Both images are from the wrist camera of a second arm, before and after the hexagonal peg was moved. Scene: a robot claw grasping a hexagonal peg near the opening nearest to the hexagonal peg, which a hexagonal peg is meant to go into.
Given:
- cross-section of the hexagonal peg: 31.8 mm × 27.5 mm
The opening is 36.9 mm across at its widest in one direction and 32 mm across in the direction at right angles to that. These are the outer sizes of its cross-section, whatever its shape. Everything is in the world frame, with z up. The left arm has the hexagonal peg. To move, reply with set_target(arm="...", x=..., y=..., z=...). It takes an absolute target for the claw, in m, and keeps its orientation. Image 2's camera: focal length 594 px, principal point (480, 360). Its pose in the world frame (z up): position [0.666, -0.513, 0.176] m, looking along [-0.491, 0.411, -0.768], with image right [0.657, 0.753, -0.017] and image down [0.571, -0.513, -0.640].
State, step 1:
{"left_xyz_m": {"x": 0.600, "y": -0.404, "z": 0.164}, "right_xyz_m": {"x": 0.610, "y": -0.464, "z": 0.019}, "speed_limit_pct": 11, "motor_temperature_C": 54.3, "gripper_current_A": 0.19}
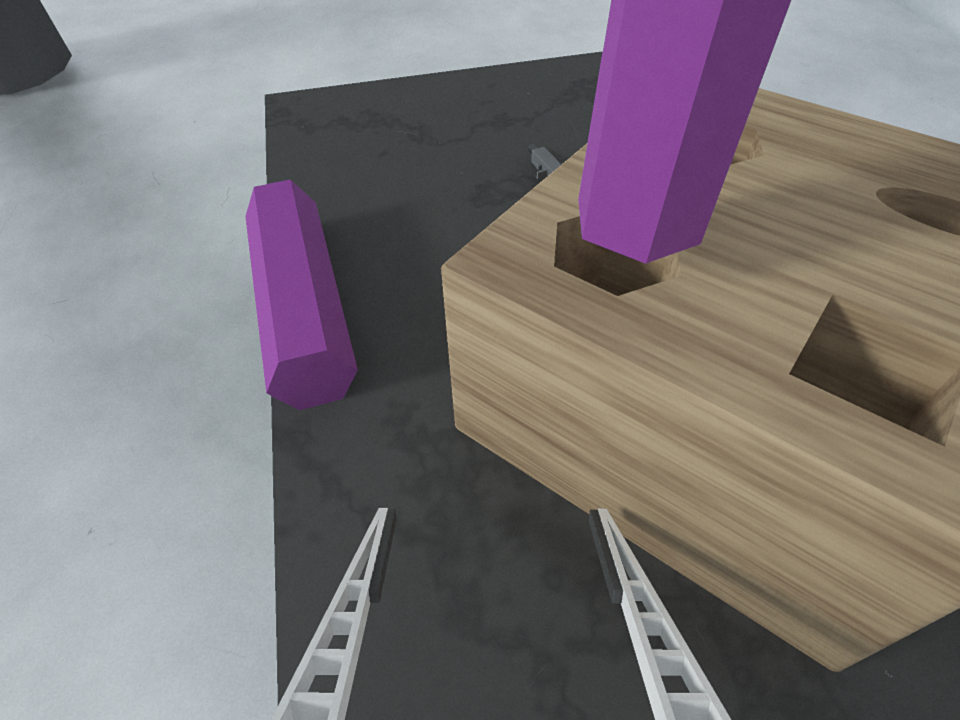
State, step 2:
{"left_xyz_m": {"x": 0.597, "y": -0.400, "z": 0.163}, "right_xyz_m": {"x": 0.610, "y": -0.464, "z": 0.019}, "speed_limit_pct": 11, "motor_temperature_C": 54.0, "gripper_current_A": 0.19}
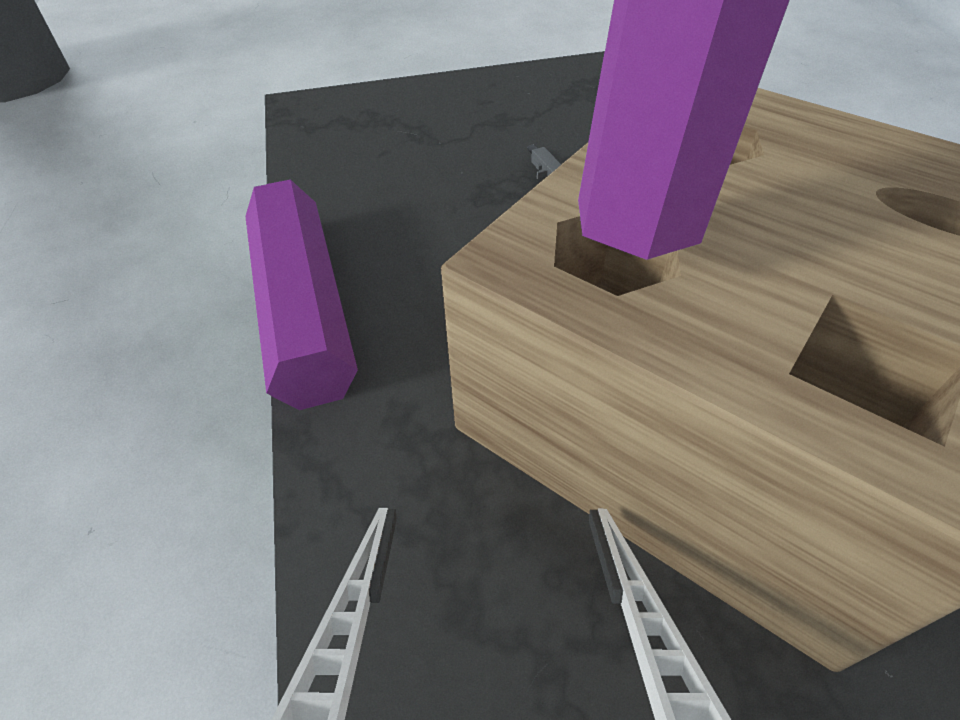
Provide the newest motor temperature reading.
54.0 C
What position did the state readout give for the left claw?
{"x": 0.597, "y": -0.400, "z": 0.163}
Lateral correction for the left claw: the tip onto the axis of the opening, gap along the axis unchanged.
set_target(arm="left", x=0.591, y=-0.398, z=0.163)
